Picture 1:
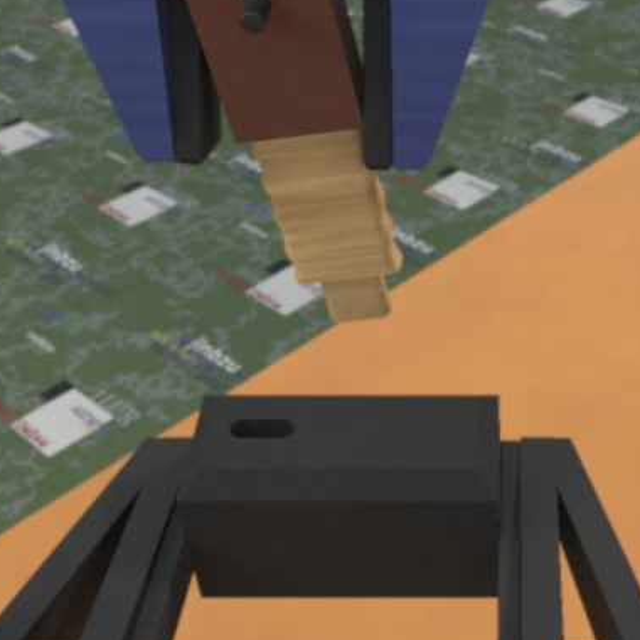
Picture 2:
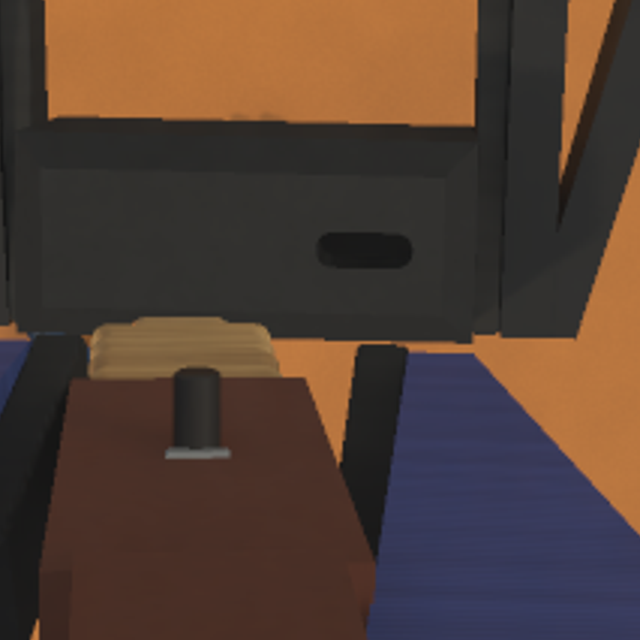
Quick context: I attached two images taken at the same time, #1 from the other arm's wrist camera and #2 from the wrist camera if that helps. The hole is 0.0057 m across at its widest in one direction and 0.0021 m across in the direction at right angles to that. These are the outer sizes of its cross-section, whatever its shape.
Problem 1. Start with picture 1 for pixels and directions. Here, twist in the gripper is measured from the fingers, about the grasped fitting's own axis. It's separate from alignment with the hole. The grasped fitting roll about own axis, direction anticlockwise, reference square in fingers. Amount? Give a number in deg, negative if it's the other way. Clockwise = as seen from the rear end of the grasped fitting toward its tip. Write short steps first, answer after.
Across its tip, its midline runs from (332, 317) to (392, 310)
Square in the fingers, that would run from (332, 317) to (392, 310)
So it's rolled about 0°
Final answer: 0
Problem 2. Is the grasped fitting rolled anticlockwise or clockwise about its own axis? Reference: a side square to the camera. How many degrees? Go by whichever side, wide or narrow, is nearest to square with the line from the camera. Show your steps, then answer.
Across its tip, its midline runs from (332, 317) to (392, 310)
Square to the camera, that would run from (332, 323) to (391, 304)
So it's rolled about 17° clockwise
Final answer: 17° clockwise
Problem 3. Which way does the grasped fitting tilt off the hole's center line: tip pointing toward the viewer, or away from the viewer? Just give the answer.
Toward
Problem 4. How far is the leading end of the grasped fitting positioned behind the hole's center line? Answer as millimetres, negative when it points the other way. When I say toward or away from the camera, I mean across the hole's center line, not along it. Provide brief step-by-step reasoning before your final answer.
Tip at (362, 313), hole at (262, 428)
Gap along the axis ≈ 11.1 mm
Pushed straight in, it lands at (371, 402)
Its miss has a component of 6.5 px away from the viewer
Scale that way ≈ 8.39 px/mm
Offset = 6.5 / 8.39 = 0.8 mm
Final answer: 0.8
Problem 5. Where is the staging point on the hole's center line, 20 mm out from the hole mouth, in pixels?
(230, 258)
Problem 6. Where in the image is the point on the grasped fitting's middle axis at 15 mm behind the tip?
(319, 172)
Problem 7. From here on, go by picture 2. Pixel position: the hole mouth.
(364, 250)
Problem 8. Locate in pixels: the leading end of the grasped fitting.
(179, 331)
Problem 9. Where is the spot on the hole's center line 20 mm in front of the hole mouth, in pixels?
(351, 307)
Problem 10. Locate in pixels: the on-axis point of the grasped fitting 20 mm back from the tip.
(189, 428)
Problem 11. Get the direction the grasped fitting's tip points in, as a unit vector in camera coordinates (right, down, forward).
[-0.15, -0.16, 0.97]
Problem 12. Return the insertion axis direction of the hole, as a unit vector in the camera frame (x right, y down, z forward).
[-0.01, -0.14, 0.99]
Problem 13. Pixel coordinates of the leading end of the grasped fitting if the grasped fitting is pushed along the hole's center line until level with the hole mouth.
(204, 297)
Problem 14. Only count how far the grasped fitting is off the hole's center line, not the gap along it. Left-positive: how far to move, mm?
-9.4 mm
